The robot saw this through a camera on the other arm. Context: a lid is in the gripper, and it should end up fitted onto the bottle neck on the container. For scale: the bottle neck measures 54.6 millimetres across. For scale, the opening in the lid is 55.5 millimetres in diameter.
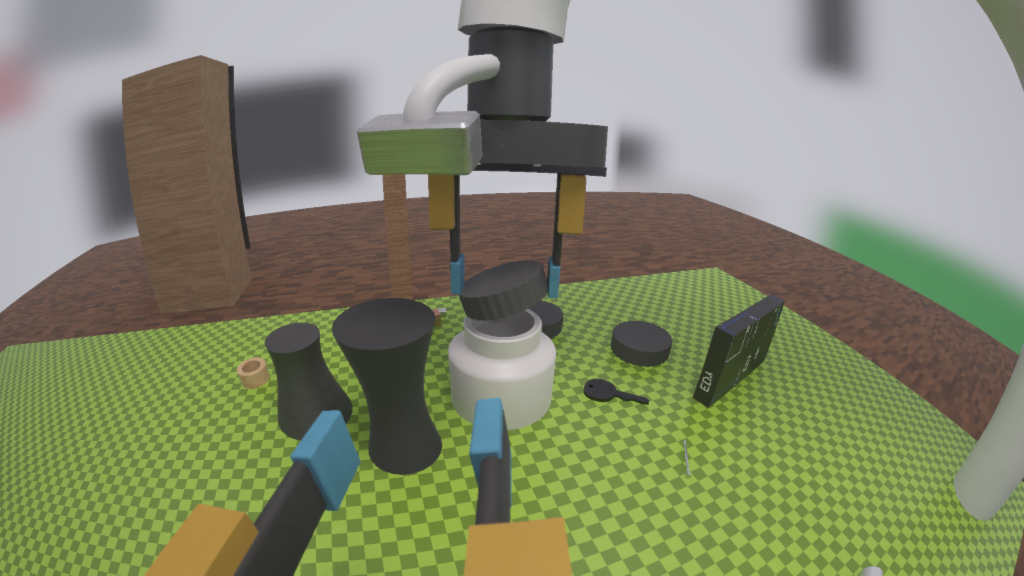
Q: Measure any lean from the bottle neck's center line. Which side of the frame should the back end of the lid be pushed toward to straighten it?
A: Right
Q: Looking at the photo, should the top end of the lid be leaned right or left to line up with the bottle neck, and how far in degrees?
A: Right, 18°
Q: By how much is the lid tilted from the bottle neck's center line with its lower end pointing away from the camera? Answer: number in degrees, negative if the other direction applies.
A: -4
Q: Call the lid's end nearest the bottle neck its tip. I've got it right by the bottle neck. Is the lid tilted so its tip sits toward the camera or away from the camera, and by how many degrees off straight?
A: Tip toward the camera, 4°
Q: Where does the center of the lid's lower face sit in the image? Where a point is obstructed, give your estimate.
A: [506, 299]
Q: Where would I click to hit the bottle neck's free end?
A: [502, 320]
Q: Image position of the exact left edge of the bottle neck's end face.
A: [465, 319]
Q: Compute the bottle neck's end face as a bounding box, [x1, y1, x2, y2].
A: [465, 303, 540, 340]
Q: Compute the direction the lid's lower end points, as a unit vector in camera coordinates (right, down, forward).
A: [0.29, 0.90, 0.34]
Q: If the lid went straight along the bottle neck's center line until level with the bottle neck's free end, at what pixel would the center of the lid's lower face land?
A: [506, 320]
